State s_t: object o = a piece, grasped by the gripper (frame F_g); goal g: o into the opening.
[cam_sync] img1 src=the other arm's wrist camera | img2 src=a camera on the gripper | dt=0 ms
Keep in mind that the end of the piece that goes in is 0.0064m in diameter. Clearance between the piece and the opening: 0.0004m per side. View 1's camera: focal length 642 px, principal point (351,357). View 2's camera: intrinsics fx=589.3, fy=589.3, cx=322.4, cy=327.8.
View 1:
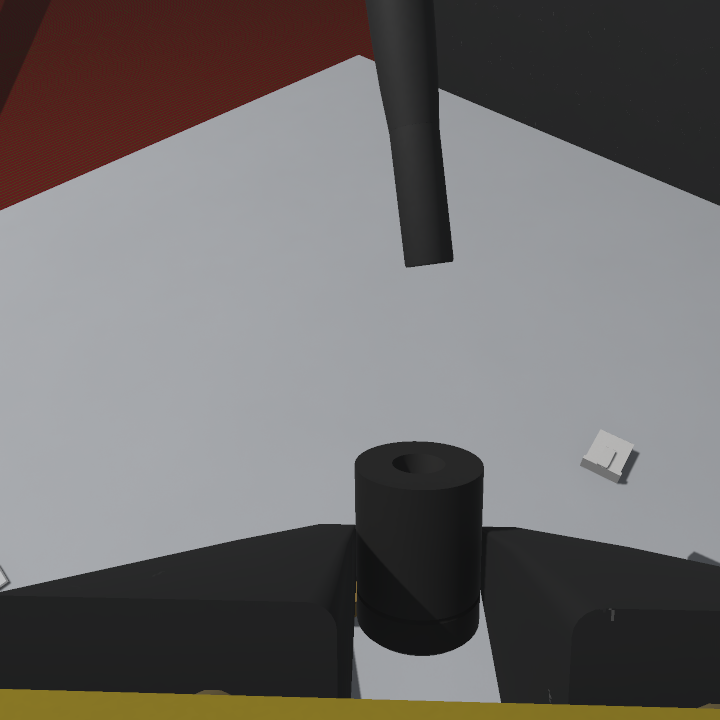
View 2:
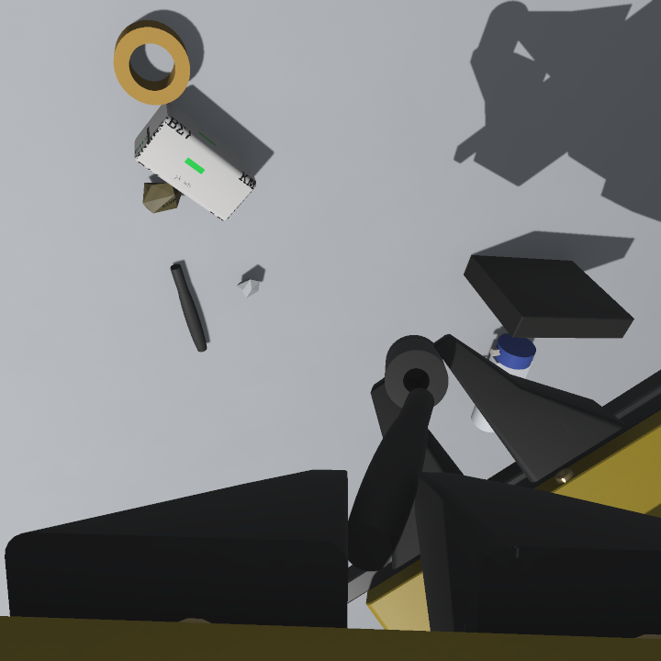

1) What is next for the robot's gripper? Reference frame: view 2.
Swing the piece's tail end 8 degrees right, pivoting on its tip. Shift the piece 2 mm down in the image. Then push it straight in.
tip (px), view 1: (429,264)
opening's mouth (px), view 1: (418,463)
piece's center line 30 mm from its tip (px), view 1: (402,23)
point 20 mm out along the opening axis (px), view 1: (419,318)
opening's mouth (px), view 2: (416,381)
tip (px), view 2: (420,400)
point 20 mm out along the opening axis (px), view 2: (419,401)
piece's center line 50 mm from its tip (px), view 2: (386,495)
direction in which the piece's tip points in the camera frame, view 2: [0.26, -0.17, 0.95]
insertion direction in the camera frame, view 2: [0.12, -0.17, 0.98]
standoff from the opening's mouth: 27 mm
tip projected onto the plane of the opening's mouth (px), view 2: (416,373)
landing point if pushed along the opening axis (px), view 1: (427,458)
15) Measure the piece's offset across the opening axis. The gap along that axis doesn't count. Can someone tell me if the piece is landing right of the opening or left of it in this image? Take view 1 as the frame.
It's landing right of it.
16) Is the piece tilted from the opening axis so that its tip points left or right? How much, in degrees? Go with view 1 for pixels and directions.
right, 7 degrees
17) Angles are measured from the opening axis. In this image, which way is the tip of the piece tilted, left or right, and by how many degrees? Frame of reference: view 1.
Right, 7 degrees
